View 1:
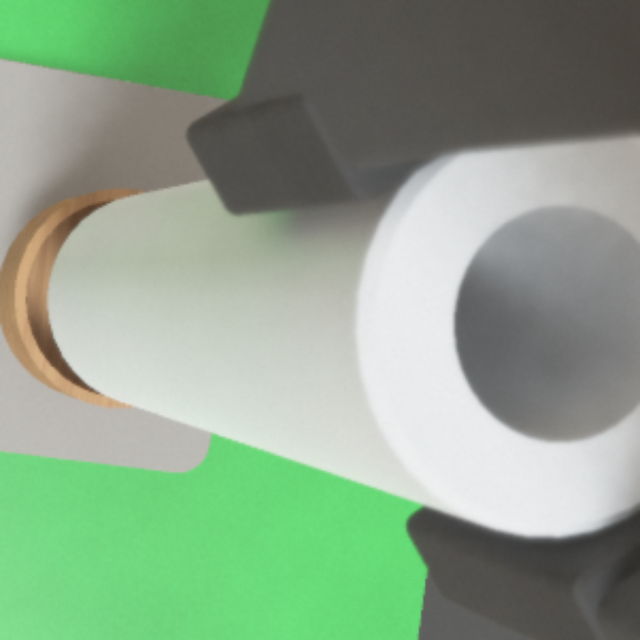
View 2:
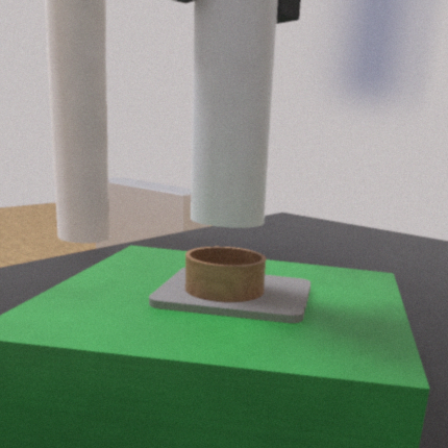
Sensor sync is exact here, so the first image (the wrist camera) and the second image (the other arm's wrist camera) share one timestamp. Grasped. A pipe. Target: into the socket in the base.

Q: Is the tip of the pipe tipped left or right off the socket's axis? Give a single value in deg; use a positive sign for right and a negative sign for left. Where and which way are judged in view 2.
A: 0

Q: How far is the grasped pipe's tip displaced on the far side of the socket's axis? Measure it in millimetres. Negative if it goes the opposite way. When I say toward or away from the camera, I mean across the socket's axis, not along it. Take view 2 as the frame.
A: 0.0

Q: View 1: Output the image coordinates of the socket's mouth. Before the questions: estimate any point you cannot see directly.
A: (123, 298)

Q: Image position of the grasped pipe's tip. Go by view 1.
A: (151, 299)

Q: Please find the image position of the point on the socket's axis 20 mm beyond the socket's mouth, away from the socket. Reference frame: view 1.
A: (157, 300)

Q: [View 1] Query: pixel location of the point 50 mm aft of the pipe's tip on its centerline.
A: (268, 306)

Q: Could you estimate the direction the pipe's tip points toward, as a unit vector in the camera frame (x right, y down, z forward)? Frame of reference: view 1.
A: [-0.20, 0.00, 0.98]

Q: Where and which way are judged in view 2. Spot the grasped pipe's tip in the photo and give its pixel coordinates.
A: (227, 220)

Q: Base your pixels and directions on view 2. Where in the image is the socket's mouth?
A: (226, 255)

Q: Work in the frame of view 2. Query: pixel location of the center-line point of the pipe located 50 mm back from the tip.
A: (232, 104)

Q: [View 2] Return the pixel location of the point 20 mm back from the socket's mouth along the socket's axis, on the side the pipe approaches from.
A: (228, 213)

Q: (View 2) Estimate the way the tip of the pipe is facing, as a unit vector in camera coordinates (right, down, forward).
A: [-0.09, 0.94, 0.33]

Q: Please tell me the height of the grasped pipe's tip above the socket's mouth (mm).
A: 16.7 mm

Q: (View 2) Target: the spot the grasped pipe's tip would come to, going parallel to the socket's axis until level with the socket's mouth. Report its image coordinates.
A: (226, 255)

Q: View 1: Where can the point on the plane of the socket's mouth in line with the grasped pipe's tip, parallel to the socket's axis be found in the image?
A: (123, 298)

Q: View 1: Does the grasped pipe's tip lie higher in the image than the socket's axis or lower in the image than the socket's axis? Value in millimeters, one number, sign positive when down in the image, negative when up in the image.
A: 0.0
